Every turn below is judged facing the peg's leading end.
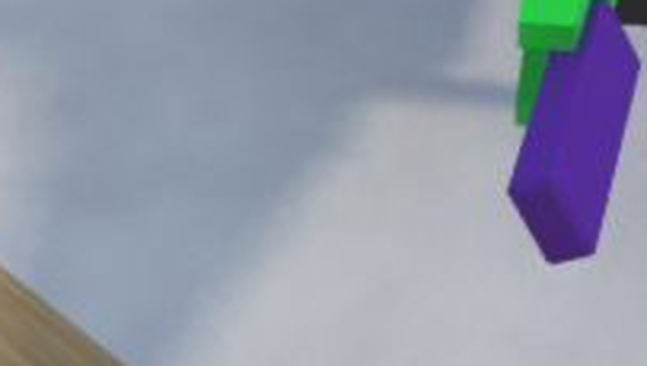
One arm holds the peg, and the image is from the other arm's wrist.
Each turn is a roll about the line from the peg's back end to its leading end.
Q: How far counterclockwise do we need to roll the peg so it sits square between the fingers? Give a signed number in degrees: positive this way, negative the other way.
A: -27
